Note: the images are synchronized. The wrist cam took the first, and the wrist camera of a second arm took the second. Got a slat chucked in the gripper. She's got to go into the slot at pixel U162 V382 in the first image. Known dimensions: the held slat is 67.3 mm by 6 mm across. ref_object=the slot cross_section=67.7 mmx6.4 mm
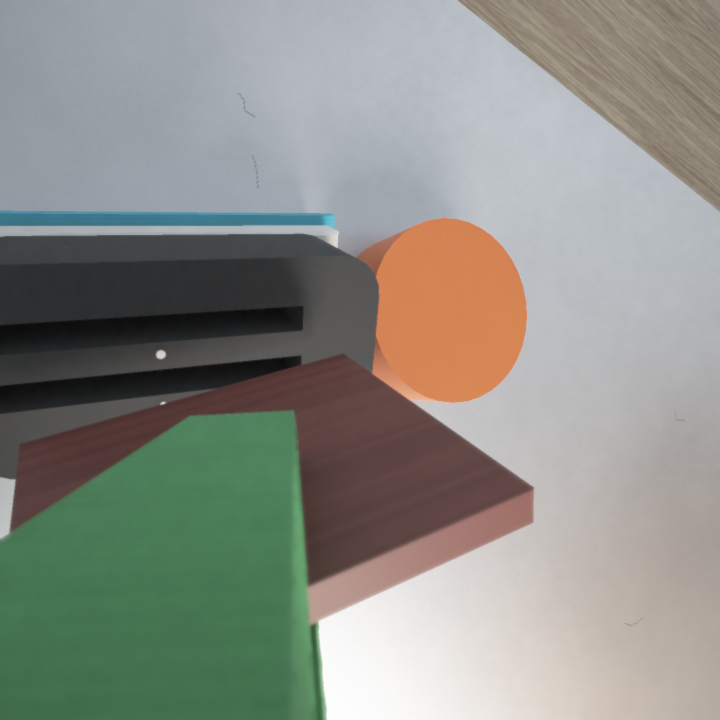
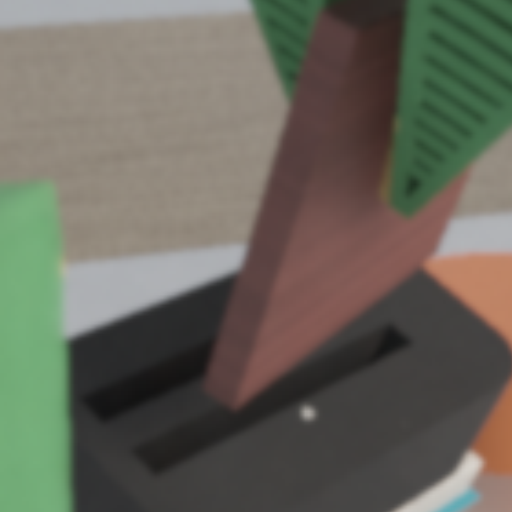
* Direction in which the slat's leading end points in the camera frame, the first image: [-0.44, -0.30, 0.85]
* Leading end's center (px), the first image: [200, 406]

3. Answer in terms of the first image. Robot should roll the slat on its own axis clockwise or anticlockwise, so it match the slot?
clockwise

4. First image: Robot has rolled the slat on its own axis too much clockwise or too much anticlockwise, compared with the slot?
anticlockwise
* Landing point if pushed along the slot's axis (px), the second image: [302, 379]
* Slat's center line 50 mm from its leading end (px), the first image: [276, 538]
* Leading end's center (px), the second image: [331, 315]
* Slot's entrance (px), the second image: [283, 392]
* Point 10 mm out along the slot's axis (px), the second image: [301, 351]
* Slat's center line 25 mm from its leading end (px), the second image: [375, 193]
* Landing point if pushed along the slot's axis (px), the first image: [186, 377]
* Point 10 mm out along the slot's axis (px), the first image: [169, 400]

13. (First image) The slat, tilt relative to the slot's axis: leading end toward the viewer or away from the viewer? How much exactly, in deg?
Away, 4°

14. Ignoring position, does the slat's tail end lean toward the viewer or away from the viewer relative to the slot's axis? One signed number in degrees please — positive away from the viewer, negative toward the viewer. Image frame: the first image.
-4

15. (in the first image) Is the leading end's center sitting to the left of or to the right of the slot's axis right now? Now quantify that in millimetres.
Right, 5 mm
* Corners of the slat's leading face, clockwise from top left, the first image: [19, 443], [342, 352], [345, 376], [29, 470]

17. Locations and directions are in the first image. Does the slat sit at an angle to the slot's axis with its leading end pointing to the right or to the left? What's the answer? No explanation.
Left

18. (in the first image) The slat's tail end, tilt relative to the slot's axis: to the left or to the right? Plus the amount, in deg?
Right, 2°
